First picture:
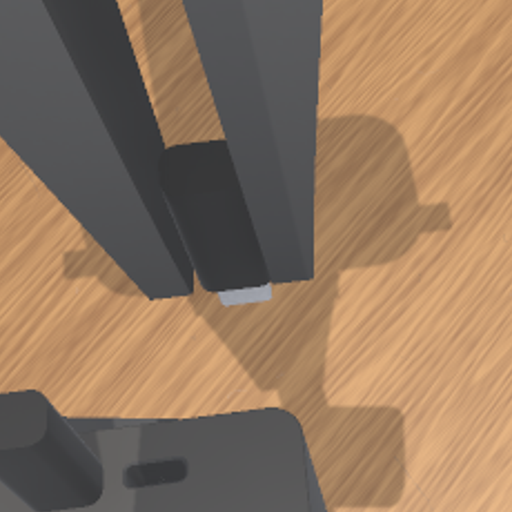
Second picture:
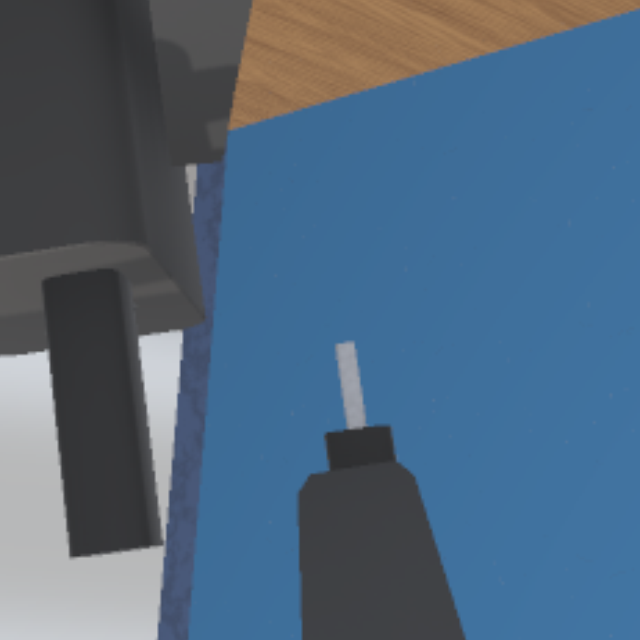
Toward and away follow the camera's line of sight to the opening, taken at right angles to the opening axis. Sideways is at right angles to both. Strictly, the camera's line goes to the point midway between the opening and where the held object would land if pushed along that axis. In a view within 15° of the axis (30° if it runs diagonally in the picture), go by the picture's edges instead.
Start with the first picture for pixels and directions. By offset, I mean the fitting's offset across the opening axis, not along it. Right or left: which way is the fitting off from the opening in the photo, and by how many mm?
Right, 23 mm

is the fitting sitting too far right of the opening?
yes

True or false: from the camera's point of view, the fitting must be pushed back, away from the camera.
False

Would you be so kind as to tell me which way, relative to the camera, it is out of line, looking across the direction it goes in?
Away from the camera

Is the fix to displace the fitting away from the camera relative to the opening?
No
